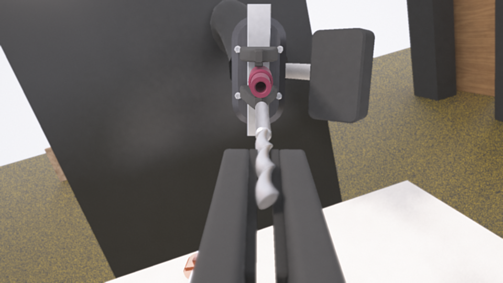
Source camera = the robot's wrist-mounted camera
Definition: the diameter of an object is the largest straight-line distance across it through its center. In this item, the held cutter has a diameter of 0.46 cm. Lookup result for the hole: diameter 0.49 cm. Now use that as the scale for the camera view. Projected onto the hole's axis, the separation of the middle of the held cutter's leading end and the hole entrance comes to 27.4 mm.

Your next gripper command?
Tilt the held cutter's tail end 5° up in the image, pivoting on its leading end. Move the held cutter 3.0 mm up in the image. Then guide it straight in.
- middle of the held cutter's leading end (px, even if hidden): (261, 107)
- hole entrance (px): (260, 87)
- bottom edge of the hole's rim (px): (260, 93)
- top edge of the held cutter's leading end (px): (261, 102)
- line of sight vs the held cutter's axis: 17°
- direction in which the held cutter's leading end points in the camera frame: [0.01, -0.39, 0.92]
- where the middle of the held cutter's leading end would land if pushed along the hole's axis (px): (261, 94)
